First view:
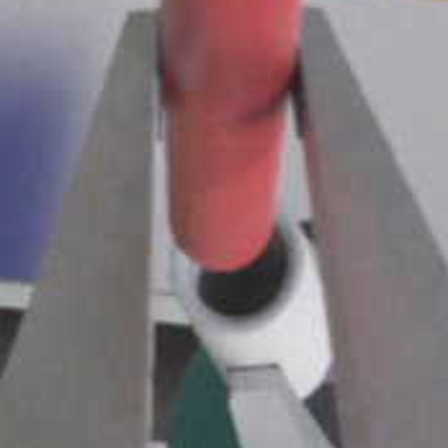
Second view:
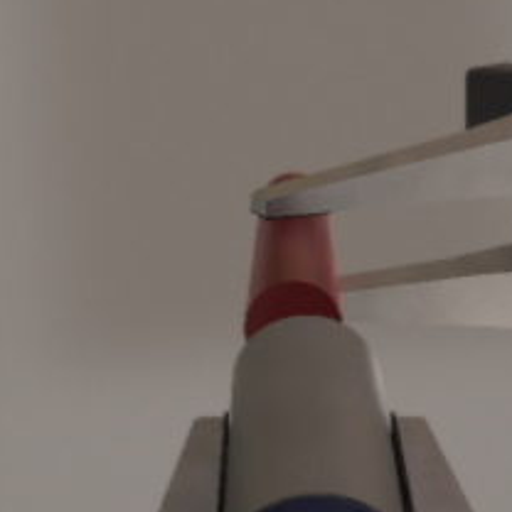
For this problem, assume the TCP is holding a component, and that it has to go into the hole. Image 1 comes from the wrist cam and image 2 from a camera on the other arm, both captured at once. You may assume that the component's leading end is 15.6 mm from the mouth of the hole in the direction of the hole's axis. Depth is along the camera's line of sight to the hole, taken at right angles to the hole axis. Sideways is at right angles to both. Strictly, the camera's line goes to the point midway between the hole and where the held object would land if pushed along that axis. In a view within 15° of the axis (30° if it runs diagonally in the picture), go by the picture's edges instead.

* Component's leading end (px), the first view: (220, 211)
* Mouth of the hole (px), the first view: (236, 257)
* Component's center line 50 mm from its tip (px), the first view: (227, 72)
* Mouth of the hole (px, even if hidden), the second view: (305, 379)
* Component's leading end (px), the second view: (293, 328)
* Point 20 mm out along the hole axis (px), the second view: (302, 315)
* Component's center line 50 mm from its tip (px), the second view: (293, 250)
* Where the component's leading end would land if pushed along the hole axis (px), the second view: (295, 379)
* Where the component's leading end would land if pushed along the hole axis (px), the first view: (236, 246)
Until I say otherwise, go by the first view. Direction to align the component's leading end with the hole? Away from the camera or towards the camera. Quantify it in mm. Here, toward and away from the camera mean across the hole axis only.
Towards, 2 mm
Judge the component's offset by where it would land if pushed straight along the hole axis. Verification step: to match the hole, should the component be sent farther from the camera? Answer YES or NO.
NO
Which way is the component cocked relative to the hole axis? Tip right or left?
Left
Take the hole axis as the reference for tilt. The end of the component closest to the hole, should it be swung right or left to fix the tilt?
It should be swung right.
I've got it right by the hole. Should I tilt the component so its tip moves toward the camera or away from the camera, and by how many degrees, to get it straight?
Tip toward the camera, 6°
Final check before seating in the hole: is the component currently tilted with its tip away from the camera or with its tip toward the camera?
It is tilted with its tip 6° away from the camera.
